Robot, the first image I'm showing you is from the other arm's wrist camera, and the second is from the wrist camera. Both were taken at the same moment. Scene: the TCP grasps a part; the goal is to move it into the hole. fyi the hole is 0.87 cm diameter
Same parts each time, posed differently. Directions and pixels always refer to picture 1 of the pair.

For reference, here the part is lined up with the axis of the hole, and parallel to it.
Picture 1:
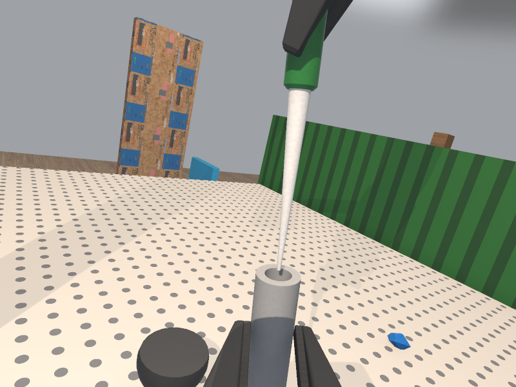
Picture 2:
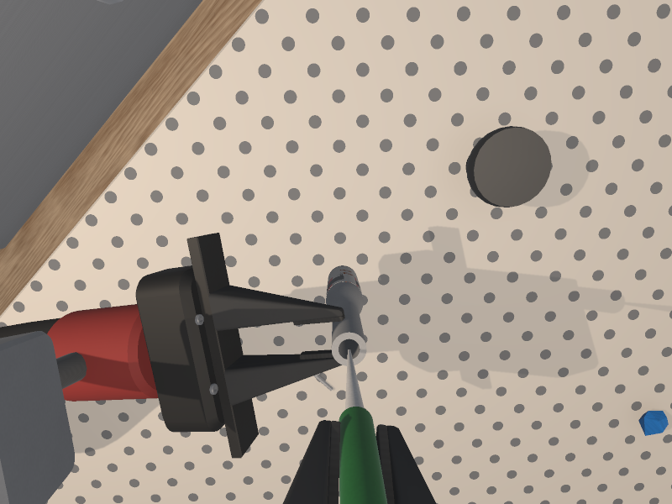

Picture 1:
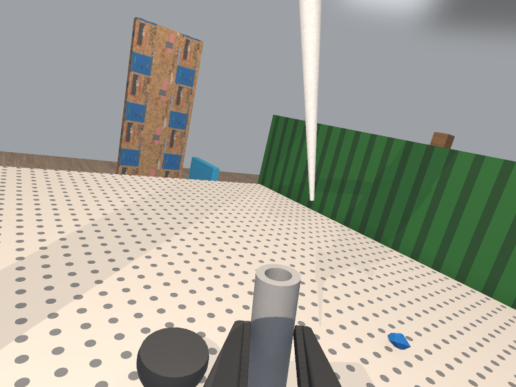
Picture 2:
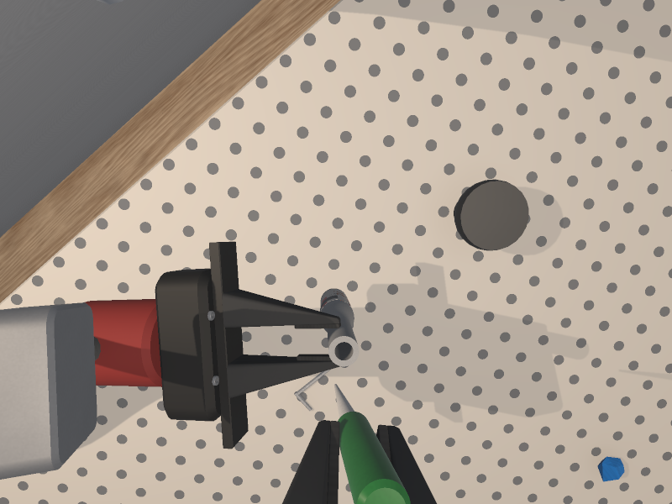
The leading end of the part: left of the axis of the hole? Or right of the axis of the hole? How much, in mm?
right, 7.1 mm
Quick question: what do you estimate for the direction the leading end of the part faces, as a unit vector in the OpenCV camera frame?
[0.04, 0.98, 0.18]

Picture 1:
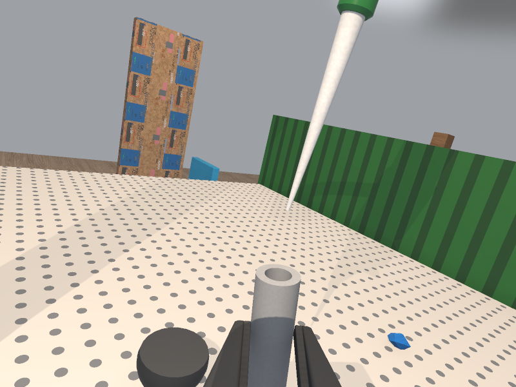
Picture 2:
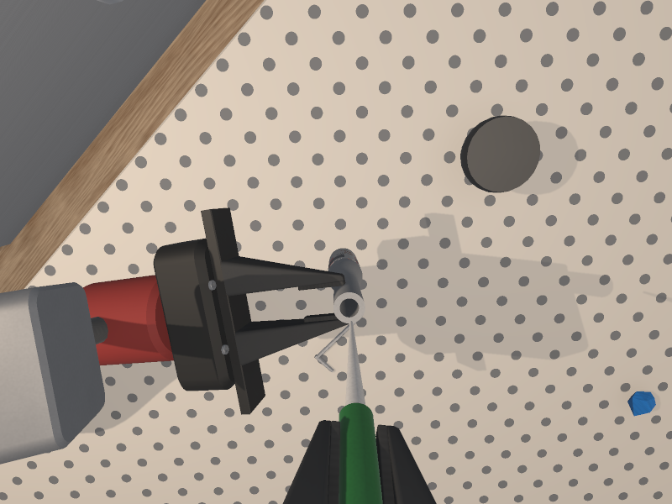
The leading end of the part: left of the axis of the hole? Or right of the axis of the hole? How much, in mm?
right, 0.5 mm
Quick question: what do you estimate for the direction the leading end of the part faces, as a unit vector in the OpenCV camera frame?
[-0.28, 0.92, 0.28]

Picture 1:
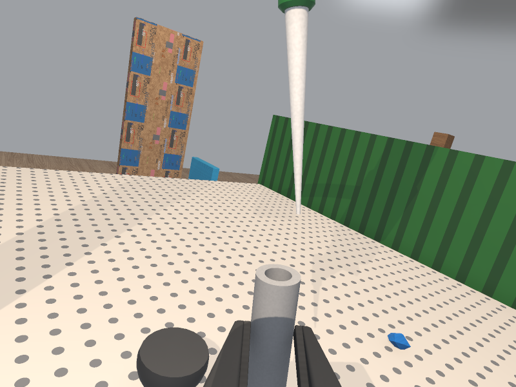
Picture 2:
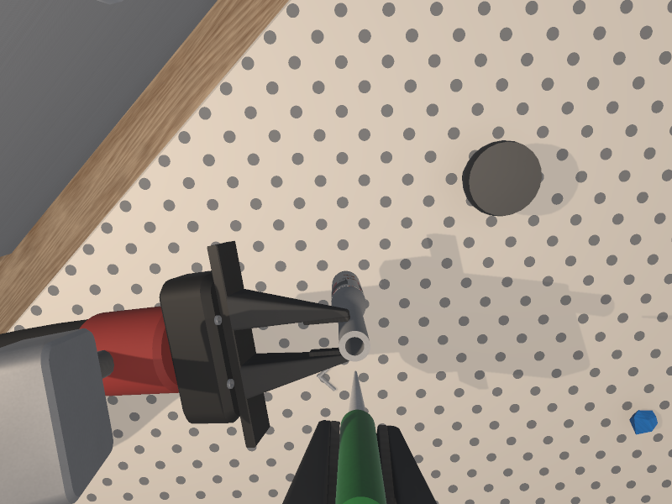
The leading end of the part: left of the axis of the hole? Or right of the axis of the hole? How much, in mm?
right, 3.8 mm
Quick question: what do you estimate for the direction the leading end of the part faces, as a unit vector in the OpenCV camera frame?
[0.04, 0.97, 0.26]
